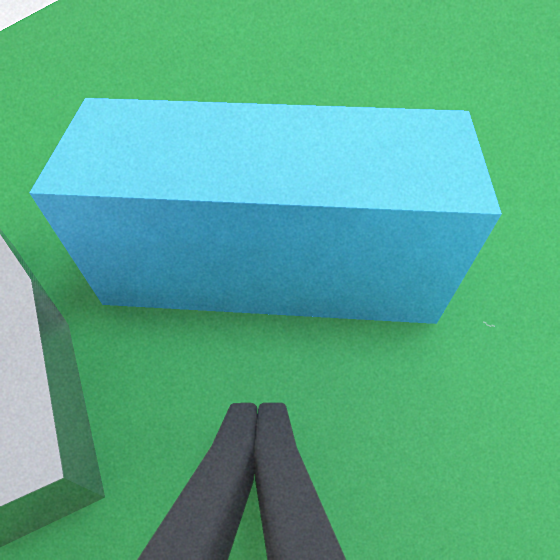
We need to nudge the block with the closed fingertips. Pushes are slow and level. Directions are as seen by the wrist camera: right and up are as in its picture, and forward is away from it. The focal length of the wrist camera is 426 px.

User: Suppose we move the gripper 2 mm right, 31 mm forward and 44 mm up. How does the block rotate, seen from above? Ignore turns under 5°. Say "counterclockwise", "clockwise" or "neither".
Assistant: neither
